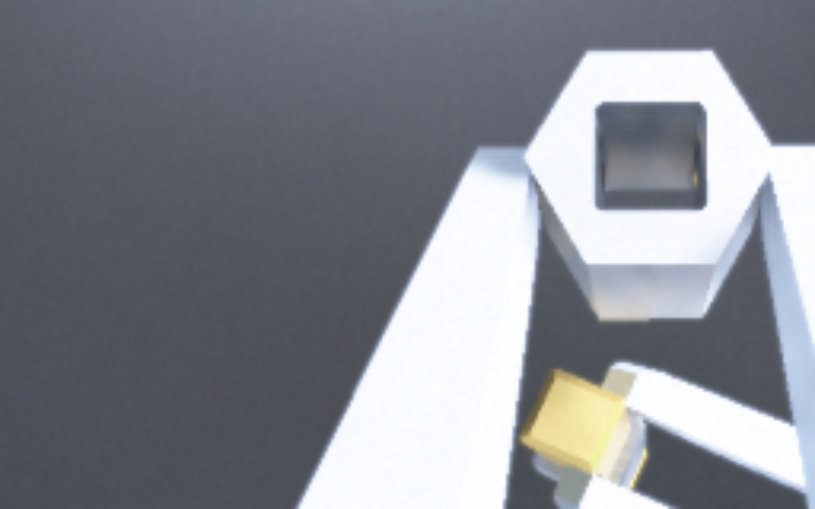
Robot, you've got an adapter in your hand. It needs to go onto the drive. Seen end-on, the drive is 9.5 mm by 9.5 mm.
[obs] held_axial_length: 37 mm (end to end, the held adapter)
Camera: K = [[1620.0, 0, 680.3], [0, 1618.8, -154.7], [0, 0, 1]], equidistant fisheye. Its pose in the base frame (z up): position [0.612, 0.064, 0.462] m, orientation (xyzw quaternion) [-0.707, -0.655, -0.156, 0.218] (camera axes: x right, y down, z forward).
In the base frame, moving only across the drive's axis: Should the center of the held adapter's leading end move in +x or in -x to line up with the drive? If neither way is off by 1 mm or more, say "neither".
+x
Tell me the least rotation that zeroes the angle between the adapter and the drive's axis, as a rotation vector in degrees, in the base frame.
[0, 0, 0]
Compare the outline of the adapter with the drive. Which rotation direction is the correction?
Clockwise
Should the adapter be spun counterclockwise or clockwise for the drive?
Clockwise
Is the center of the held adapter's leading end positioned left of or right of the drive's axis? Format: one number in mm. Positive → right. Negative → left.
+8.6
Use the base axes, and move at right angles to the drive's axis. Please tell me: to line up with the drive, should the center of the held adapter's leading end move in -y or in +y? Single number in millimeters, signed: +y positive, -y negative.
-12.5
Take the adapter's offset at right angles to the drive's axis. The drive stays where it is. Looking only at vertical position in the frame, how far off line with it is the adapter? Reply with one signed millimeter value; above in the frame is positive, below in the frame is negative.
+19.9 mm
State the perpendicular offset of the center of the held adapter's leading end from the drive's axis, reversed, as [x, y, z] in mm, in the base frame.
[17.7, -12.5, 0.9]
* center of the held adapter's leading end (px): (649, 233)
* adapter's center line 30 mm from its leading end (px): (650, 173)
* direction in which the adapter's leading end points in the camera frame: [-0.02, 0.41, 0.91]
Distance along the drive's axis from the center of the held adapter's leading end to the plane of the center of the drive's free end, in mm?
Hard to tell when looking along the axis: about 0 to 19 mm. A look from the side would settle it.
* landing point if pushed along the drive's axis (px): (649, 250)
